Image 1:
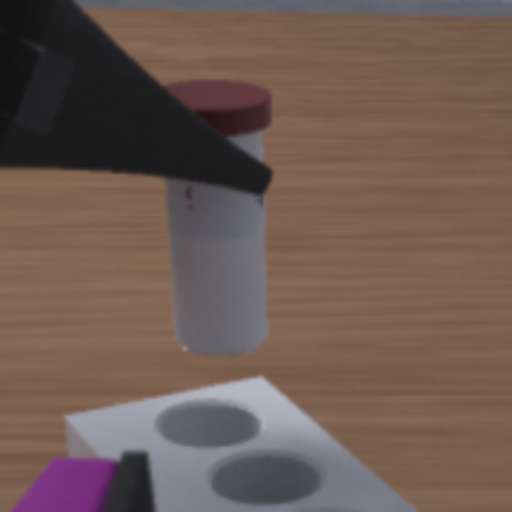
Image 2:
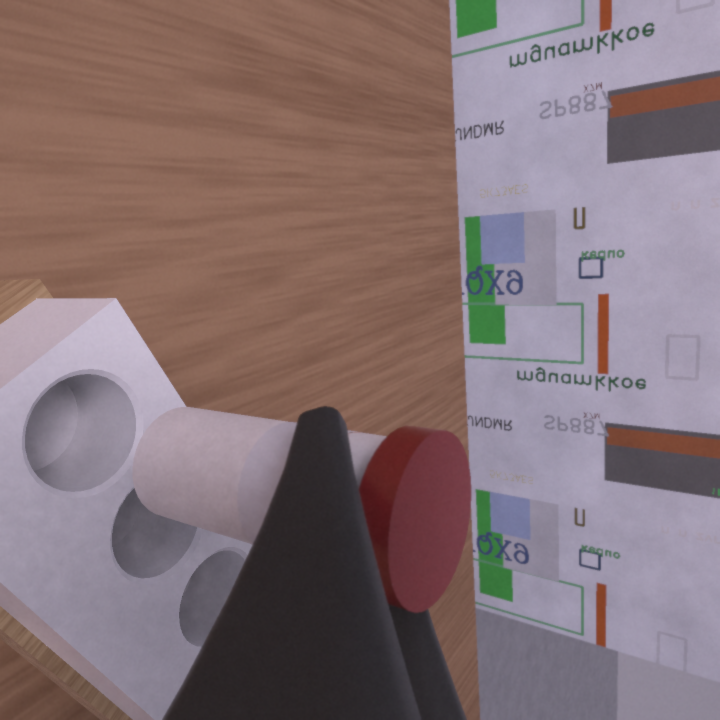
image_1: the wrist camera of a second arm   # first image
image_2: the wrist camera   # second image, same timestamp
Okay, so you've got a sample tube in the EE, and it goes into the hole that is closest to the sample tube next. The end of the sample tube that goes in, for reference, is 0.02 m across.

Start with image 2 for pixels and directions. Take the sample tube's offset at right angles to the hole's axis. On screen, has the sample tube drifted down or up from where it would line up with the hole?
Down

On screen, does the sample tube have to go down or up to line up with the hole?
Up

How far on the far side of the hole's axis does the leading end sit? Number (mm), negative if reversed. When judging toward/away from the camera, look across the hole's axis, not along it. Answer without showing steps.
4.8
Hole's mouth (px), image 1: (210, 422)
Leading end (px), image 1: (221, 339)
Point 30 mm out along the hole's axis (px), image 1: (204, 298)
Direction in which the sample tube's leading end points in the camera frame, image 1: [-0.04, 0.85, 0.52]
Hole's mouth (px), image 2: (88, 433)
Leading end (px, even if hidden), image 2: (176, 460)
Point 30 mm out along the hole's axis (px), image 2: (188, 455)
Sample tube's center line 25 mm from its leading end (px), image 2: (278, 483)
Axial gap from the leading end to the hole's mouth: 21.8 mm
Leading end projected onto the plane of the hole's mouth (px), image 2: (106, 444)
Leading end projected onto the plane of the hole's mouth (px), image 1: (225, 429)
